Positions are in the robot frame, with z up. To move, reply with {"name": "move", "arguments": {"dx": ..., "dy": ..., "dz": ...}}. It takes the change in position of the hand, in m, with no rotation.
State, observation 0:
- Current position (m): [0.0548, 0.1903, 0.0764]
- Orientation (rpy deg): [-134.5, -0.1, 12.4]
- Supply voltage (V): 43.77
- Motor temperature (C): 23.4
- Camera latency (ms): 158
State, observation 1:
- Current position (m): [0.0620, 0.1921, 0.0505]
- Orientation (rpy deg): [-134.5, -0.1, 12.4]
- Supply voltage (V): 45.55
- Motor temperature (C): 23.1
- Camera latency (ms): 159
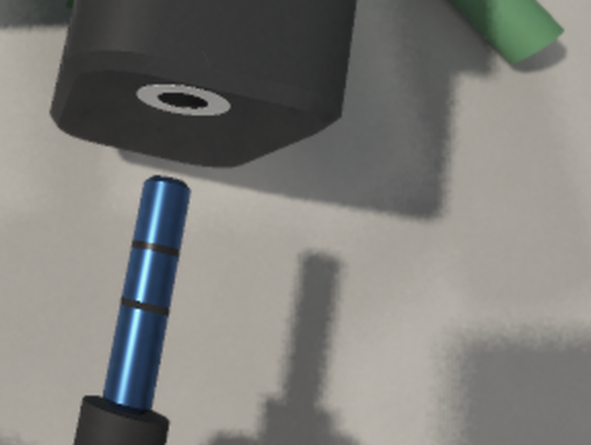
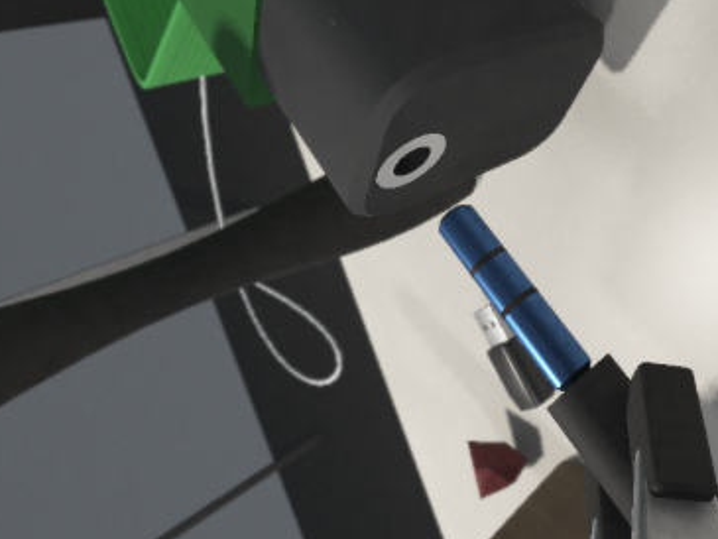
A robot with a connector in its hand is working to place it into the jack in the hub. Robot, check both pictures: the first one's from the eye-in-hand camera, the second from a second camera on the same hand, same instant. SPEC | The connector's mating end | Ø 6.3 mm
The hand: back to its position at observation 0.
{"name": "move", "arguments": {"dx": -0.0072, "dy": -0.0018, "dz": 0.0259}}
